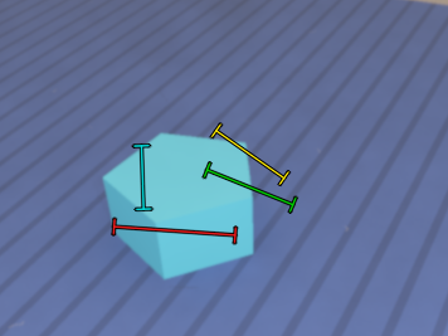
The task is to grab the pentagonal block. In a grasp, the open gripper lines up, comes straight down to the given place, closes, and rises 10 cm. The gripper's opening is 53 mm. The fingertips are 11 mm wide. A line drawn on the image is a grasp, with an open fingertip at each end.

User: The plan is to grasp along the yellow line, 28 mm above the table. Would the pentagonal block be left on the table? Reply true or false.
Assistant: true
